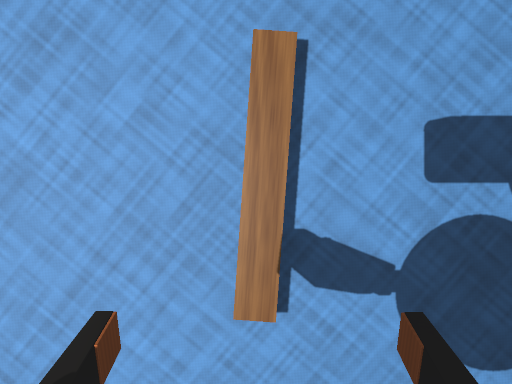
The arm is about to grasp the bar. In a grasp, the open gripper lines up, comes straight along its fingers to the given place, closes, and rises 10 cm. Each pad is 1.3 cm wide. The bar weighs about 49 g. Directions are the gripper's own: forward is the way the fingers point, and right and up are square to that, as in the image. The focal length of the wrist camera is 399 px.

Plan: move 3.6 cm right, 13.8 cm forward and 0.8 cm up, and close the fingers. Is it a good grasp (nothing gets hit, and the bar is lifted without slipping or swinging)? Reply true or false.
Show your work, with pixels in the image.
Open fingertips: (250, 178) and (383, 178)
Their height above the table: 1.0 cm
Way in: a finger hits the bar at (248, 192).
Answer: false
